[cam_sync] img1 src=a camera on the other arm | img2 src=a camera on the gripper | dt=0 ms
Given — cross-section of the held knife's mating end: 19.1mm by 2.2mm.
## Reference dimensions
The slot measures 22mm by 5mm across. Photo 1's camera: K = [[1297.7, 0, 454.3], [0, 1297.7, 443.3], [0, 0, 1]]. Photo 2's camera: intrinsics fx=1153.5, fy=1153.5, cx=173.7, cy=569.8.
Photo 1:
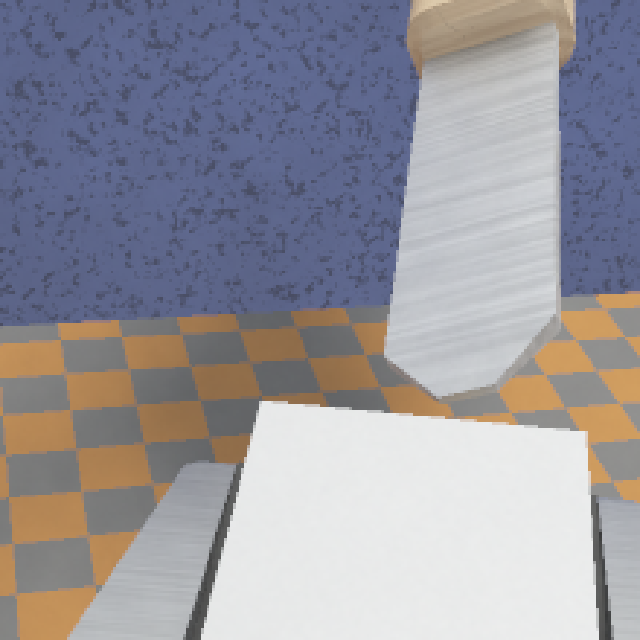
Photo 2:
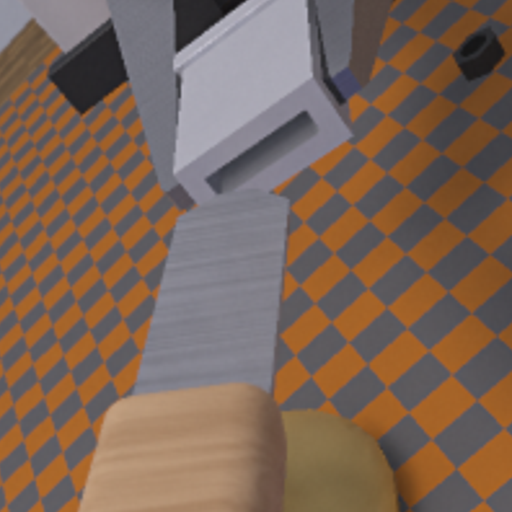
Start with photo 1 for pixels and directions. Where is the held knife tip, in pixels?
[467, 394]

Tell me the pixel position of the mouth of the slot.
[418, 470]

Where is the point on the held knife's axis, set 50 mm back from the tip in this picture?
[485, 127]

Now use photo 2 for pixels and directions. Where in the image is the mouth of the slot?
[261, 155]

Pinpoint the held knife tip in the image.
[237, 193]

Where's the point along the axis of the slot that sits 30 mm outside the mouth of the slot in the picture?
[262, 246]

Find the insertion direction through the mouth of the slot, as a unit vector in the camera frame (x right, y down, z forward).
[0.05, -0.73, 0.68]

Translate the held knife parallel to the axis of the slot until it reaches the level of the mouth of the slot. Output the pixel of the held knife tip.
[238, 163]

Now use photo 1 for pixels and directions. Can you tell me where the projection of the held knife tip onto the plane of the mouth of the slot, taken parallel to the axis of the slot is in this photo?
[464, 463]

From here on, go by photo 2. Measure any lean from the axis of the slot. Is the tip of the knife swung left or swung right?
It's swung right.

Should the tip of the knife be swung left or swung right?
It should be swung left.

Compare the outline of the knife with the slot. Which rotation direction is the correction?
Counterclockwise

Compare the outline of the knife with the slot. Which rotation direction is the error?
Clockwise

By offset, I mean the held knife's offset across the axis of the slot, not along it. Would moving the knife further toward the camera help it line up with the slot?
Yes

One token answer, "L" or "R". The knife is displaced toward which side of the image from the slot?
L

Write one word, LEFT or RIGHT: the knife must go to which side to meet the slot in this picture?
RIGHT
